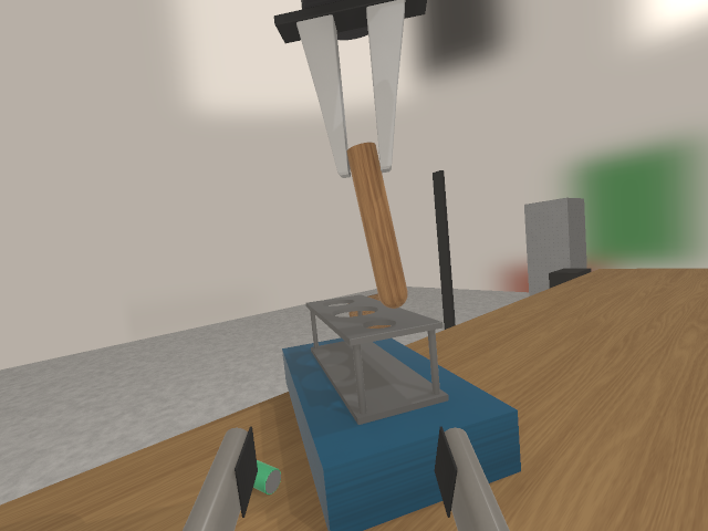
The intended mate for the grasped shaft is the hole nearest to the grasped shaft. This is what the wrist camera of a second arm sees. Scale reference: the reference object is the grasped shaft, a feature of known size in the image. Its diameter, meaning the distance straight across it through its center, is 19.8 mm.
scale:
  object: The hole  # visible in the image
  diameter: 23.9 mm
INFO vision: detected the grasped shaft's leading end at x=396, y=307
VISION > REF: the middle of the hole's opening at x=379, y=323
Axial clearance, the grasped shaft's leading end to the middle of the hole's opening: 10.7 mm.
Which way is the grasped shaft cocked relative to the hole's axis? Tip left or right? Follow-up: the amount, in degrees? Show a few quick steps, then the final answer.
Tip at x=396, y=307
50 mm back along its center line: x=380, y=235
If it were straight, that would be at x=389, y=234
The difference has a component of 9.4 px left
At about 1.51 px/mm, that's 9.4 / 1.51 = 6.2 mm
Its tail end leans asin(6.2 / 50) = 7° that way, so its tip points right
So: 7° right
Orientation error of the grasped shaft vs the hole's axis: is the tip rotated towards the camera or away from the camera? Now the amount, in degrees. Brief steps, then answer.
If it were straight, the grasped shaft would be seen about 78° from end-on
It's seen about 79° from end-on
Its tail end leans 79 - 78 = 1° away from the camera, so its tip points towards the camera
So: 1° towards
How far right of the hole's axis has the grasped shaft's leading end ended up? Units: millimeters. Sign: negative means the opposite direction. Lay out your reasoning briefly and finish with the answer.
Tip at x=396, y=307, hole at x=379, y=323
Gap along the axis ≈ 10.7 mm
Pushed straight in, it lands at x=397, y=323
Its miss has a component of 18.4 px right
Scale that way ≈ 1.46 px/mm
Offset = 18.4 / 1.46 = 12.6 mm
So: 12.6
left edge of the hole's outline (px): x=361, y=325
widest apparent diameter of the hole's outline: 35 px
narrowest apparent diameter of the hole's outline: 9 px
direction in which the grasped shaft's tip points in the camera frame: [0.22, 0.97, 0.05]
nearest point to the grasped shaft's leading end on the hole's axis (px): x=377, y=308
